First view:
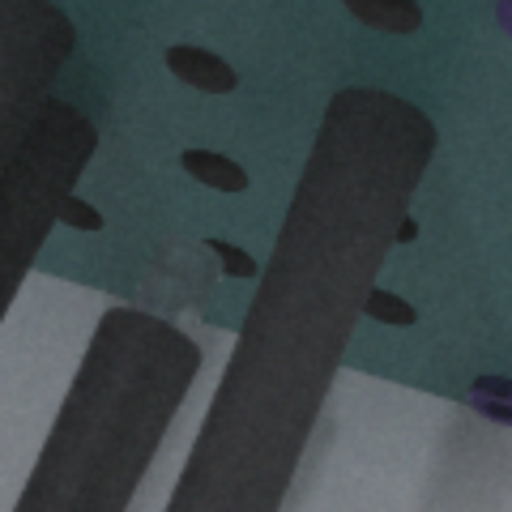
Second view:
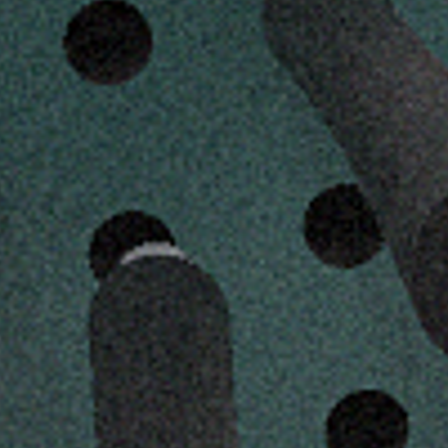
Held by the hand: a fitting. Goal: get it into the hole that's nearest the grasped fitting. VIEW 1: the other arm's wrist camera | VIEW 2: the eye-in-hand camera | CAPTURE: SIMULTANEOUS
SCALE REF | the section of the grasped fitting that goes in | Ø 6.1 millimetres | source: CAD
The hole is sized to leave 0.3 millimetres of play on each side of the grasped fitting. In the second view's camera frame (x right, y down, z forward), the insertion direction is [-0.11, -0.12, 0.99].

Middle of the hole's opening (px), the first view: (214, 170)
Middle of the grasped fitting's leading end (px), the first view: (193, 252)
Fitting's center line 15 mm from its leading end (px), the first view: (124, 396)
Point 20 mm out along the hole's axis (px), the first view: (129, 357)
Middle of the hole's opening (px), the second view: (132, 253)
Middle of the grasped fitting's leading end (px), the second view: (156, 283)
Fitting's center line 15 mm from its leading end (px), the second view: (160, 351)
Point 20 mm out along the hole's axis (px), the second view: (143, 335)
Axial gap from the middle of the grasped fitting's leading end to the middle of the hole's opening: 8.6 mm
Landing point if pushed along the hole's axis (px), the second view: (150, 251)
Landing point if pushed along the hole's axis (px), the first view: (228, 174)

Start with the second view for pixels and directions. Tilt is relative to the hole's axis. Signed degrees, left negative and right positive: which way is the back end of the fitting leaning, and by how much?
-2°

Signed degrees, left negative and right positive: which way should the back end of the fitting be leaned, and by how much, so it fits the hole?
+2°

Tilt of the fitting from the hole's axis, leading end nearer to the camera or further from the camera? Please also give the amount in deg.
0°

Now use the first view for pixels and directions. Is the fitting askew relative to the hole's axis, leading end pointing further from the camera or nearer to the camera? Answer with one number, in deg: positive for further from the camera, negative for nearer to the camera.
-1
